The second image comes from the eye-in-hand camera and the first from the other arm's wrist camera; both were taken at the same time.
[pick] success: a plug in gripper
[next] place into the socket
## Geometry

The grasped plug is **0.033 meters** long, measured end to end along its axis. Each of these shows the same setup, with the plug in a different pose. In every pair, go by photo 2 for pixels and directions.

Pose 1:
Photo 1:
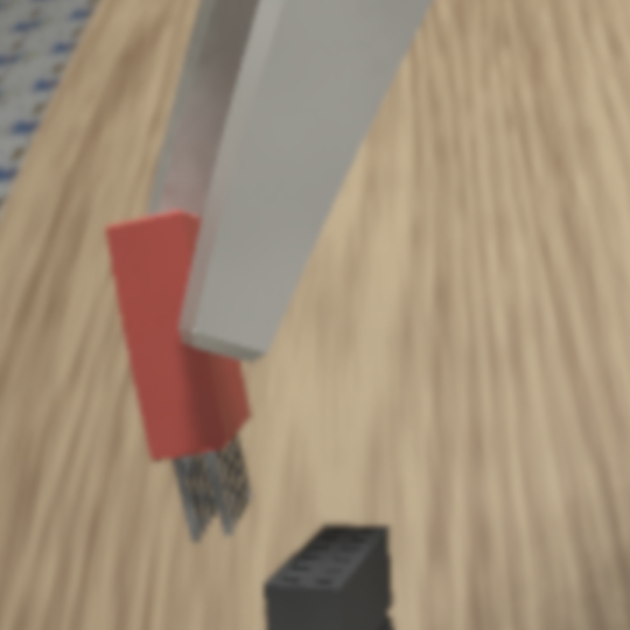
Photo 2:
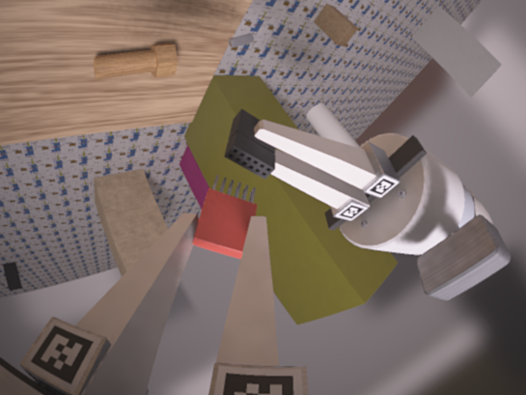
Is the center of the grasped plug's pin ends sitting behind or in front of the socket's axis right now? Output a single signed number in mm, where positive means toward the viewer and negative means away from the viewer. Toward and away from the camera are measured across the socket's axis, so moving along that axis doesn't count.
-11.0
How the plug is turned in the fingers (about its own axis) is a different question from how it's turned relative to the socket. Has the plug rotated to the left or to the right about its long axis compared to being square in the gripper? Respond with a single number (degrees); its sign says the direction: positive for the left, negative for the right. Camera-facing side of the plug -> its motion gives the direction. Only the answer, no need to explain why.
-23
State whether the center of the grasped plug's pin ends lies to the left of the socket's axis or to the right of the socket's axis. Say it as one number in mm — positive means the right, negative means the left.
-5.3
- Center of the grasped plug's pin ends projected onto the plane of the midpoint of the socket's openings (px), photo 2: (236, 178)

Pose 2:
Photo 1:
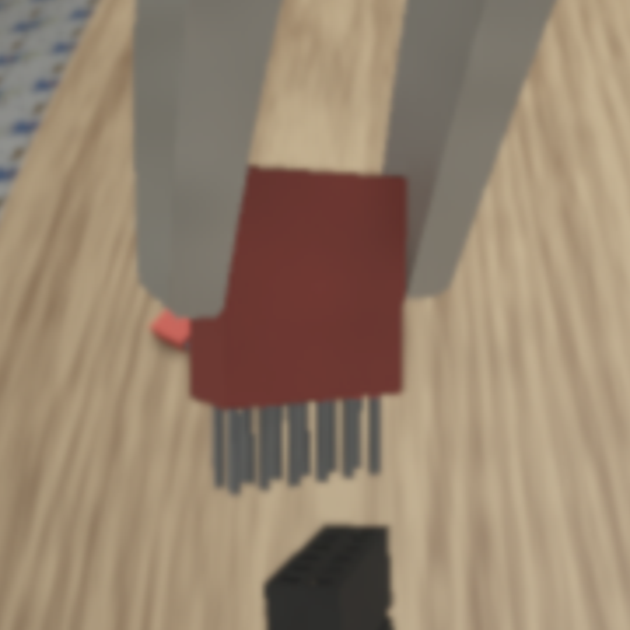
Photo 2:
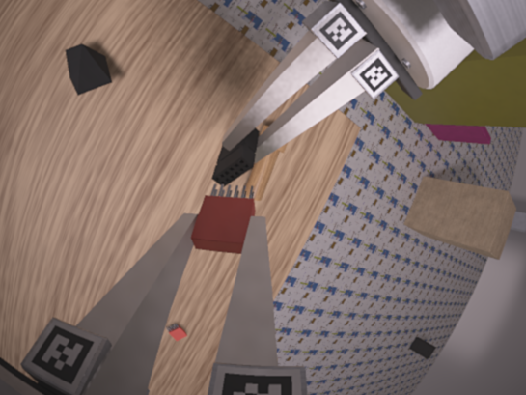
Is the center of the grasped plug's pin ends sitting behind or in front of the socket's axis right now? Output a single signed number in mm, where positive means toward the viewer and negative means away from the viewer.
-1.8
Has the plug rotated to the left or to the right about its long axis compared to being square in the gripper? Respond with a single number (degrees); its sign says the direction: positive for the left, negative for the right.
0
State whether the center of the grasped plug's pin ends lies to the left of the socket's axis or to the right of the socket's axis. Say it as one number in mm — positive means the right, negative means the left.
2.7
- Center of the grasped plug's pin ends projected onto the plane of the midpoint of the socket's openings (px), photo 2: (236, 177)

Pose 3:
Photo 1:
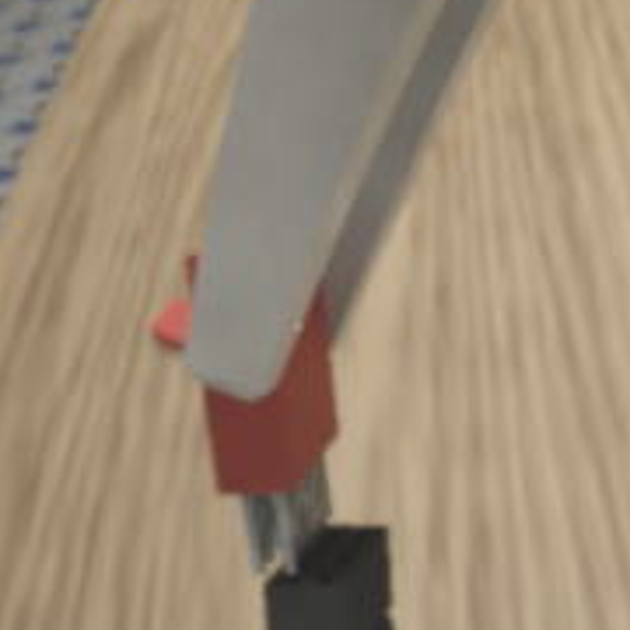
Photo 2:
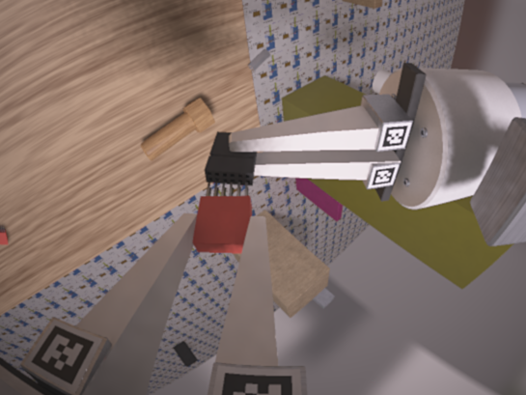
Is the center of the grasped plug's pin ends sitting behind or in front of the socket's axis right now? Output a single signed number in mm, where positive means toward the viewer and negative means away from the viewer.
-4.0
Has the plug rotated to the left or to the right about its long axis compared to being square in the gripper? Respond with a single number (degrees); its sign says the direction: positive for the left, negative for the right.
0
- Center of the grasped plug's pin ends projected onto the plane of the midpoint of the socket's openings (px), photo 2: (228, 184)

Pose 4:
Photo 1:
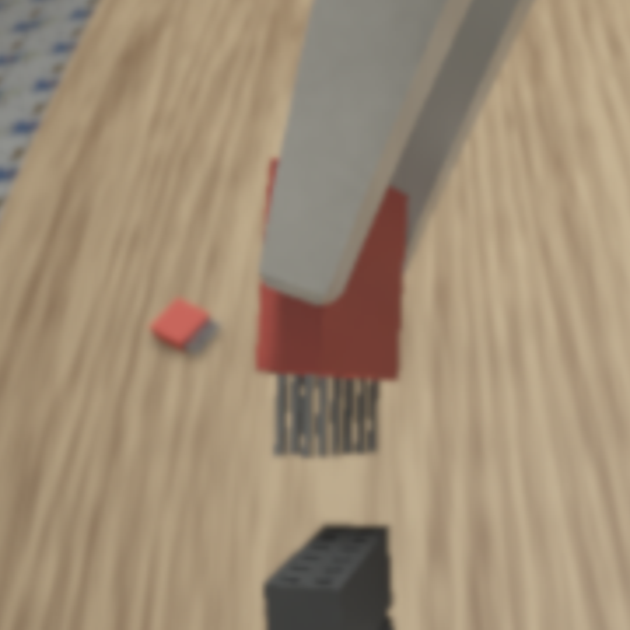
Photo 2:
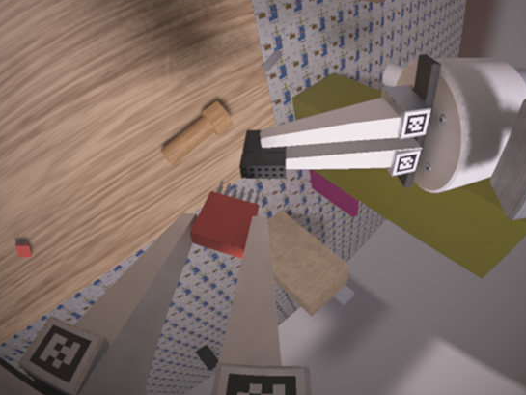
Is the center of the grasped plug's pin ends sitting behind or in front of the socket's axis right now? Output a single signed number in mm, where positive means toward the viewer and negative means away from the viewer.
-4.6
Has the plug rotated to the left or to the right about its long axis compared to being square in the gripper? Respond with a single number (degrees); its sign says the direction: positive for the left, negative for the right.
-10
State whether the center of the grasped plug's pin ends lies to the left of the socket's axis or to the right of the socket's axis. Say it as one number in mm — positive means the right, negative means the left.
-9.6
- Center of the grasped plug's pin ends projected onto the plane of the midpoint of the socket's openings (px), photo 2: (242, 176)

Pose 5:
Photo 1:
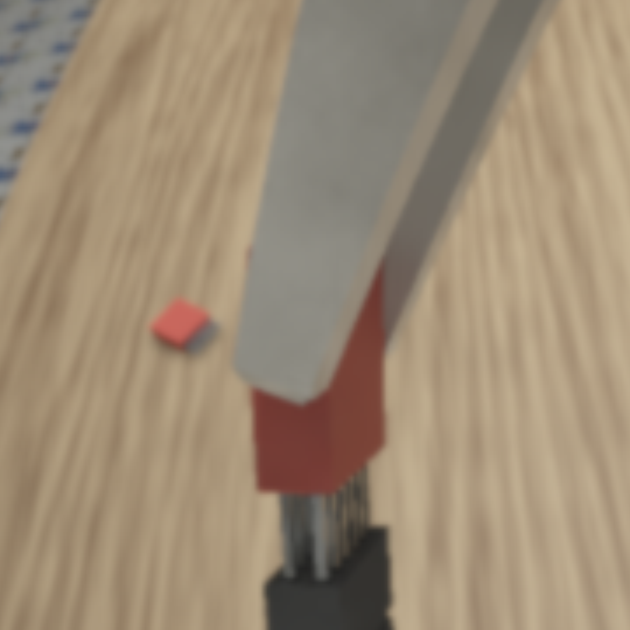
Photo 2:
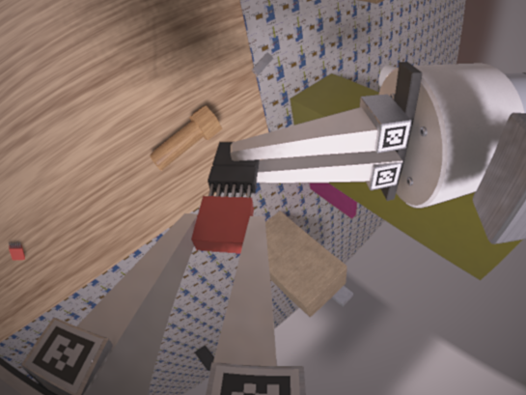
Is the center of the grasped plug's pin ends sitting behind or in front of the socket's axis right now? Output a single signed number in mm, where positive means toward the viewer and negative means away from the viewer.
0.0
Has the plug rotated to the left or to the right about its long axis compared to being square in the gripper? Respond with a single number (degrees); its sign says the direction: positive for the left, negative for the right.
0
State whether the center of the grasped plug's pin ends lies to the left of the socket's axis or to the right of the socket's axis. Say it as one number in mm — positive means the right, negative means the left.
0.0
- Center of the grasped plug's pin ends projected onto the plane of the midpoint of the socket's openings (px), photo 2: (231, 187)

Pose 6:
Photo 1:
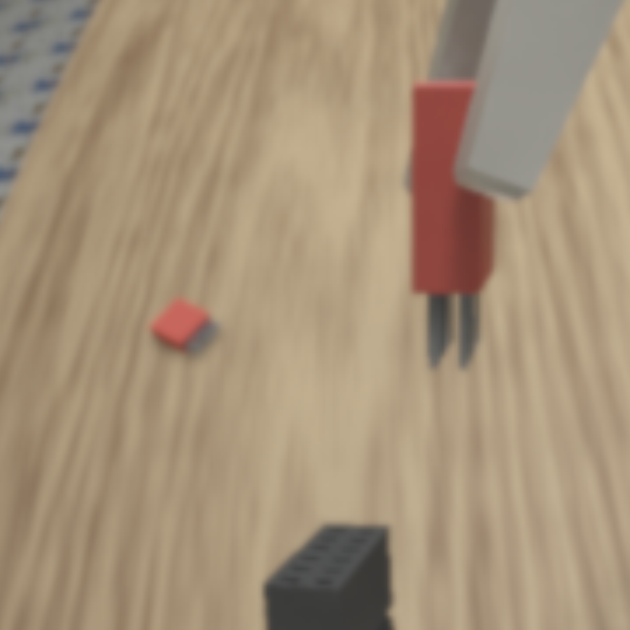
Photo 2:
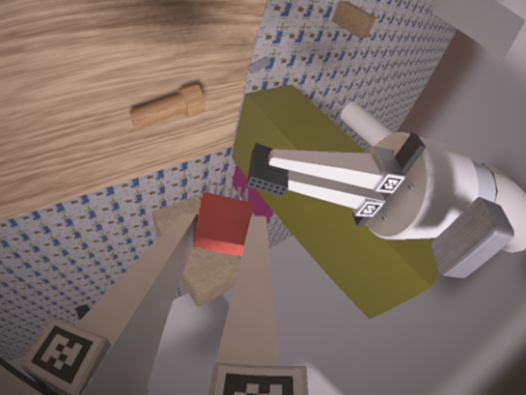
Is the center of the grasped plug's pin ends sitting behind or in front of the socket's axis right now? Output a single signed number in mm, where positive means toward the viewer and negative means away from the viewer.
15.2
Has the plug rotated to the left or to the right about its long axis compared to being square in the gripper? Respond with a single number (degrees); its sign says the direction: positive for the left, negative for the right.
-20
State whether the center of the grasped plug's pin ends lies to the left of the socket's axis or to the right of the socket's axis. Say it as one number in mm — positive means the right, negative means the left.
-19.9
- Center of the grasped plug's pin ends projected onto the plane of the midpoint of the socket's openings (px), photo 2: (233, 161)
